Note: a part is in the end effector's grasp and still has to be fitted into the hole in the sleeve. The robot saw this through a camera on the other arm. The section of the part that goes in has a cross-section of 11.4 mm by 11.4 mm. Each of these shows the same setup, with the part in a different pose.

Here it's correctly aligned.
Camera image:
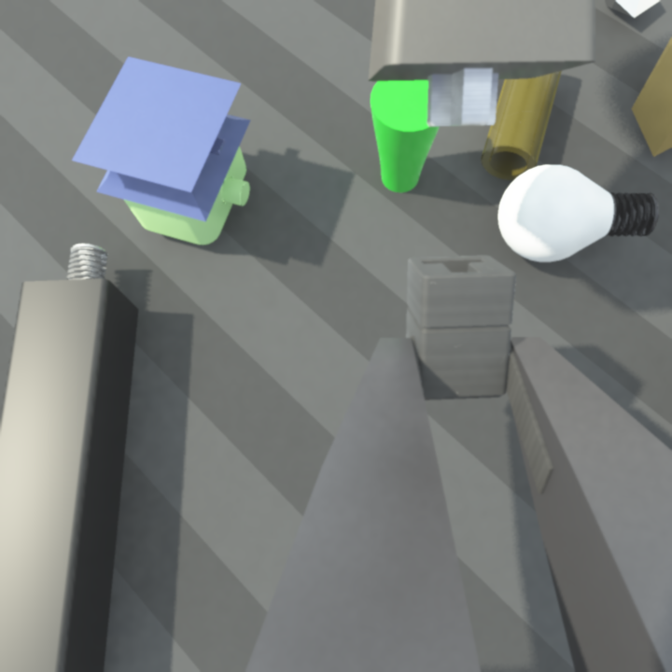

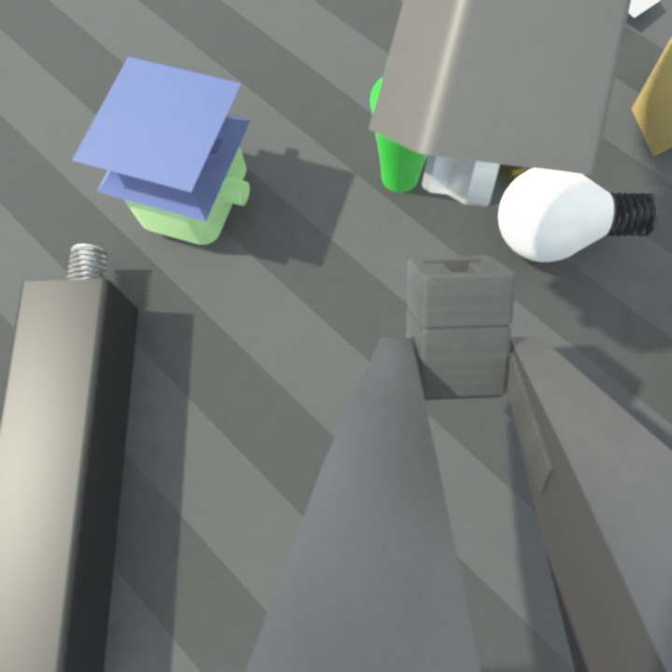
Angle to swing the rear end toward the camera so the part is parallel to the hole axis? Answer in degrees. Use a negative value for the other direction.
-4

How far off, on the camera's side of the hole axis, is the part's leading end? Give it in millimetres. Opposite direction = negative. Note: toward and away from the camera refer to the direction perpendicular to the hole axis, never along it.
0

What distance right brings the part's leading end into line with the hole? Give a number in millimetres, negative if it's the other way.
0
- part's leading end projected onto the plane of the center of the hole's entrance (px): (458, 264)

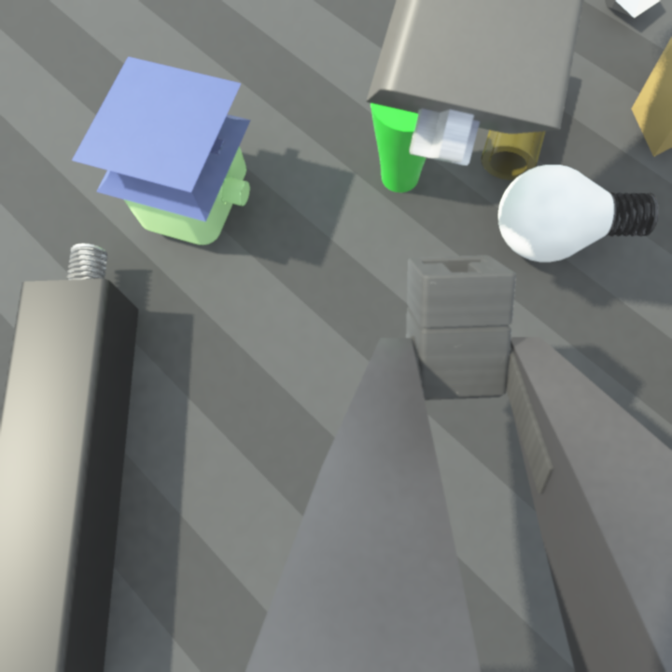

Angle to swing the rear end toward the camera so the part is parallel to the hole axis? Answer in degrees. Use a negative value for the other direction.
4

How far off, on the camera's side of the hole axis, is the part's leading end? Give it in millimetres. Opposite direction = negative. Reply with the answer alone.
-9

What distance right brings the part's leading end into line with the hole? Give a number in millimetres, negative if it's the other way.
4
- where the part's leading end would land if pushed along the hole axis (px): (439, 255)
